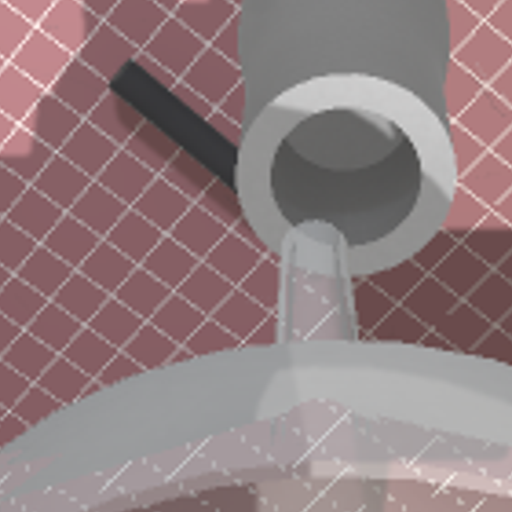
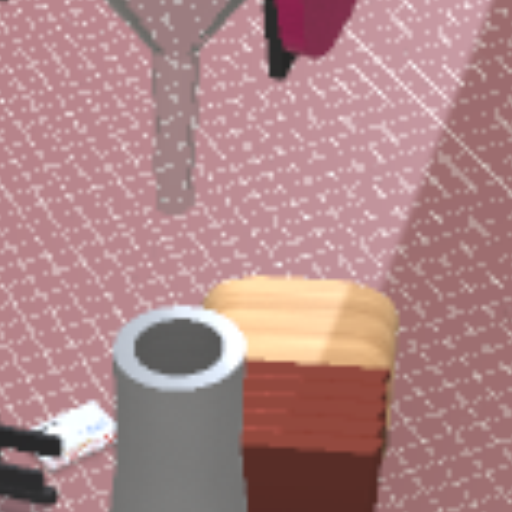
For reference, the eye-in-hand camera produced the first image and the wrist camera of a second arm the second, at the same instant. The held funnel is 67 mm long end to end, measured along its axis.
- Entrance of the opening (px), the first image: (345, 178)
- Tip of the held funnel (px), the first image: (314, 250)
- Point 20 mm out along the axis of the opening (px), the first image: (347, 270)
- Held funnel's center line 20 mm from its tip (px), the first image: (318, 375)
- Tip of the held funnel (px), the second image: (174, 204)
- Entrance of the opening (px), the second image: (178, 347)
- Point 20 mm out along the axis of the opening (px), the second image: (179, 245)
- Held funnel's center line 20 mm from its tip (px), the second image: (175, 90)
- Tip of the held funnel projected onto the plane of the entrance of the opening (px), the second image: (174, 328)
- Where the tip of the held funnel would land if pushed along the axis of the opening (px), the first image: (316, 140)
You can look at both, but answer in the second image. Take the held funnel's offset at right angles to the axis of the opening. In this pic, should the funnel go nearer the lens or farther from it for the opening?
Nearer
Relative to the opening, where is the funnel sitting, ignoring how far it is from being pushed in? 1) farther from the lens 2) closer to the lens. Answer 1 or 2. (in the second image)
1
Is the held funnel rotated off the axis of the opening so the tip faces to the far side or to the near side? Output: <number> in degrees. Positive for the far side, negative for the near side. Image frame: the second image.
2
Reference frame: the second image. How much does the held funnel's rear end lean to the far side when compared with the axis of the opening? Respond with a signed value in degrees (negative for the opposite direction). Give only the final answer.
-2
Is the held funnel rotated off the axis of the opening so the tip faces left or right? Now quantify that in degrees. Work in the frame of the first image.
Left, 1 degree
